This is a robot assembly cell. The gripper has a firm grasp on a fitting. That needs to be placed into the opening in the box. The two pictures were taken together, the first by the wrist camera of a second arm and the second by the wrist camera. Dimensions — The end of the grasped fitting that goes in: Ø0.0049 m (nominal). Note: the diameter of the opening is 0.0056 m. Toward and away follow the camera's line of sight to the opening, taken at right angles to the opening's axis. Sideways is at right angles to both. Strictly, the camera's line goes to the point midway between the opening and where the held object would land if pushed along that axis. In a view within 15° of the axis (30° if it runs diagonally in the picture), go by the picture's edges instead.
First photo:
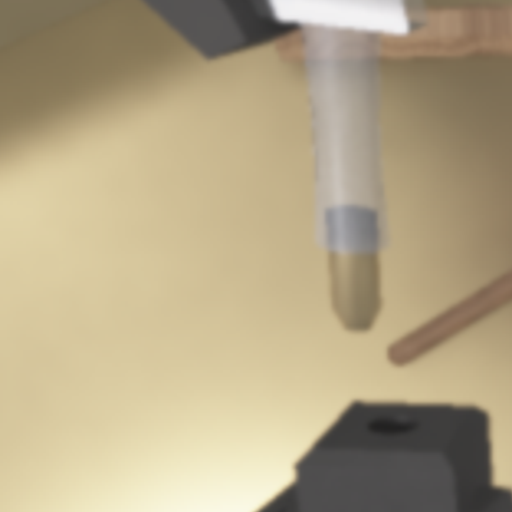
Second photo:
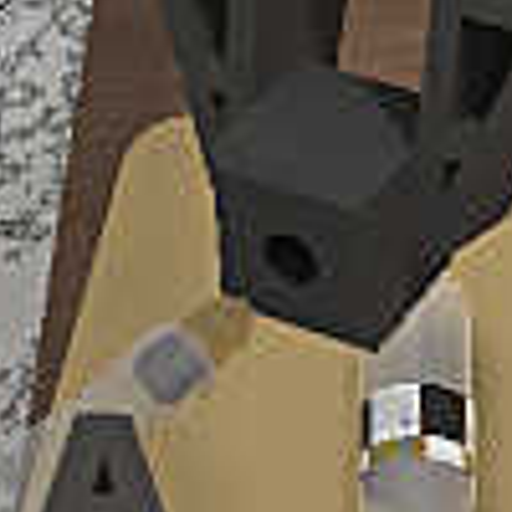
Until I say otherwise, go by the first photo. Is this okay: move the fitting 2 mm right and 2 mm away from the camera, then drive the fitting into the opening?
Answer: No. Swing the fitting's tail end 3° left and 4° away from the camera, pivoting on its leading end. Then make that move, and guide it straight in.
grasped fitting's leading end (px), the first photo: x=357, y=327
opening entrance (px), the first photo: x=393, y=424
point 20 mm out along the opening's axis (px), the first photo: x=373, y=237
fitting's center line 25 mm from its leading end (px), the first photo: x=342, y=64
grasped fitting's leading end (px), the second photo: x=240, y=310
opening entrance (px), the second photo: x=289, y=260
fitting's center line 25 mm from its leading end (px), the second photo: x=54, y=465
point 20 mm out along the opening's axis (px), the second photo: x=173, y=386
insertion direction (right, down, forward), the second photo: [0.46, -0.63, 0.62]
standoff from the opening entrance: 11 mm
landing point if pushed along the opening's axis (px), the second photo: x=305, y=240
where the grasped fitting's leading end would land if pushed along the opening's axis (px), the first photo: x=370, y=433
